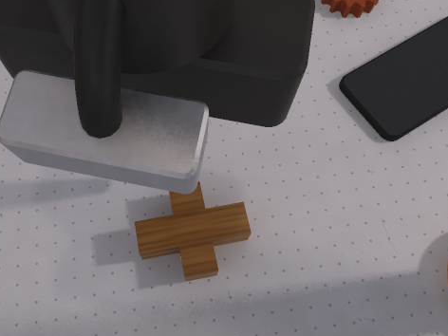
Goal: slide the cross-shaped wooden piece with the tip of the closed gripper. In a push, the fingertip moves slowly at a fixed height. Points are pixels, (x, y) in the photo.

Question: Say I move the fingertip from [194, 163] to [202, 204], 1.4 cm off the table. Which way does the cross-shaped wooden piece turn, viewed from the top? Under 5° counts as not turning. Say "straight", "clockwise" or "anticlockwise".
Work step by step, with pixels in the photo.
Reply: In the photo, it goes mostly down.
The center of mass is at [192, 231].
The push's line passes right of the center of mass.
Pushing down, right of the center of mass, turns it clockwise.
Answer: clockwise
